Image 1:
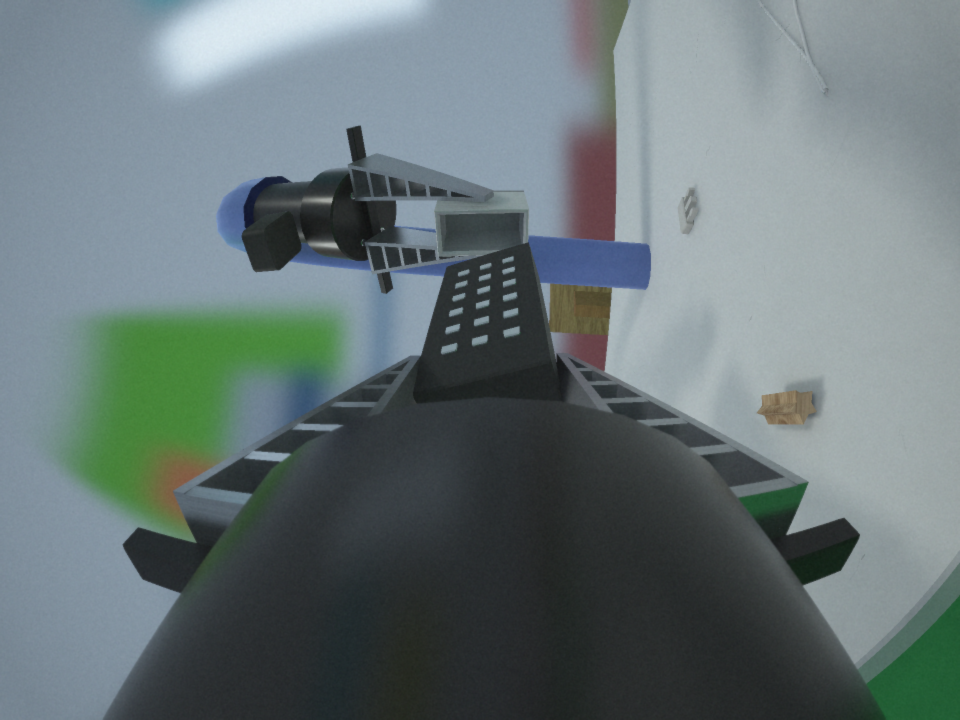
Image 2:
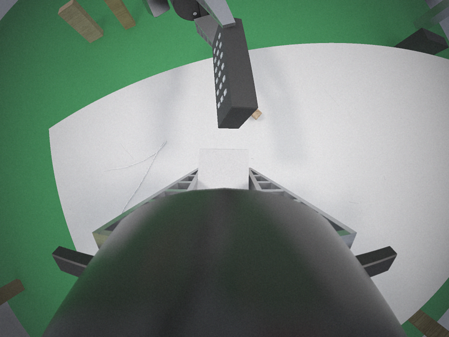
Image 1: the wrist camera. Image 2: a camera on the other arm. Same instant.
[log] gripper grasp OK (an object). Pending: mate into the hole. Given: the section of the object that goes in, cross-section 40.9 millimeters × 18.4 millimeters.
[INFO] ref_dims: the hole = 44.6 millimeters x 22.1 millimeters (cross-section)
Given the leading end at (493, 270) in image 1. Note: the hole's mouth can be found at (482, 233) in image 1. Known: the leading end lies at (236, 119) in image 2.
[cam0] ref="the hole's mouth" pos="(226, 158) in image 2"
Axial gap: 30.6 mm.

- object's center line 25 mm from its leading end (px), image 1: (492, 293)
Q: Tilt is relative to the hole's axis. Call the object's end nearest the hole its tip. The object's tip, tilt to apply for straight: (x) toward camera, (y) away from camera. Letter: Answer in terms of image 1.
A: x
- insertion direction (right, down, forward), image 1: [0.01, -0.66, 0.75]
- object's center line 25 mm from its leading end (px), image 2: (232, 91)
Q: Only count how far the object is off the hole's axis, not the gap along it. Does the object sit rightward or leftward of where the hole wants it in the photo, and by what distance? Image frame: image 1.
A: Rightward, 5 mm
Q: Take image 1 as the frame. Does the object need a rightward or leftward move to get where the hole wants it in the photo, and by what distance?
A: Leftward, 5 mm
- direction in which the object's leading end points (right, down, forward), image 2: [0.08, 0.99, -0.13]
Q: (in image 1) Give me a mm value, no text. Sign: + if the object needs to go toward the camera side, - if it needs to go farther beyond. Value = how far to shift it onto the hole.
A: 6
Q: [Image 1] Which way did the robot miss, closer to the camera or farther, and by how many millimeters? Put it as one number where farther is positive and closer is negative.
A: +6 mm
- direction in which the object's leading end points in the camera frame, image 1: [0.04, -0.58, 0.81]
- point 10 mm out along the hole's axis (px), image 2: (226, 144)
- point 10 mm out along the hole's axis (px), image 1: (482, 240)
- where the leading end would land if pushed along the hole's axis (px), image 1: (491, 243)
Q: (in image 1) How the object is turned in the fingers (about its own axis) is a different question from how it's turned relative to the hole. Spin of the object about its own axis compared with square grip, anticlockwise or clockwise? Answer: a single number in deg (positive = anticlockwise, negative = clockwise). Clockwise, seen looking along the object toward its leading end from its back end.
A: +17
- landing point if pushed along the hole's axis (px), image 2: (235, 159)
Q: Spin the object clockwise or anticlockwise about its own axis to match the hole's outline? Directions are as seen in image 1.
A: clockwise
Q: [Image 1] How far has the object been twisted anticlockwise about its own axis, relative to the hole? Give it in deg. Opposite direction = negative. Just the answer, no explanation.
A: +17
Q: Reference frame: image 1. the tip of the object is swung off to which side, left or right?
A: right
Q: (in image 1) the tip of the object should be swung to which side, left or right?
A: left
